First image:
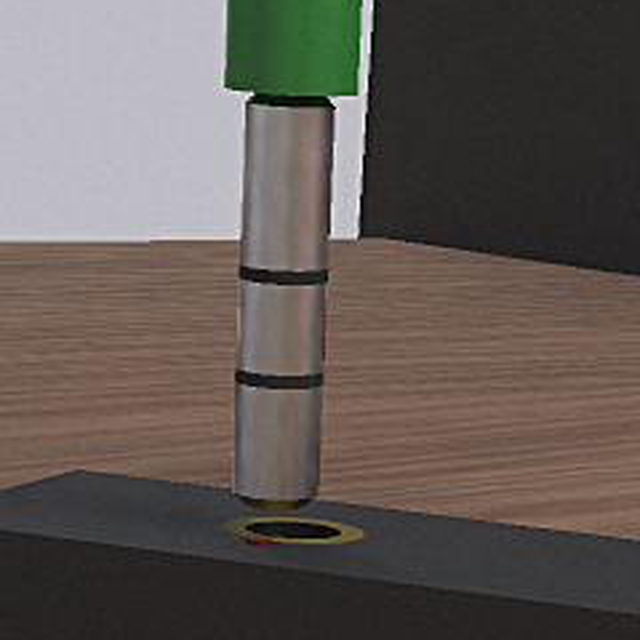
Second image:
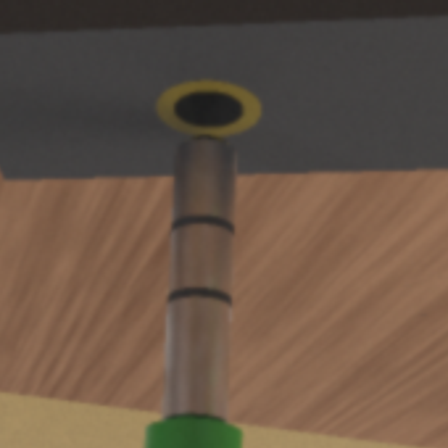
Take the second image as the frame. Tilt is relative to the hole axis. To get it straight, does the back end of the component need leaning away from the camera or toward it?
Toward the camera
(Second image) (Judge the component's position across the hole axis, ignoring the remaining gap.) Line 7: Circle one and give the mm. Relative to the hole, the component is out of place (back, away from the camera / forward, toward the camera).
Back, away from the camera, 3 mm
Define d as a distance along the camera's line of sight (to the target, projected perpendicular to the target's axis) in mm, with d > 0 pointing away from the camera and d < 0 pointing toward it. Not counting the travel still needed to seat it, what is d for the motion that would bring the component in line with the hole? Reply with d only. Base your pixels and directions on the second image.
-3
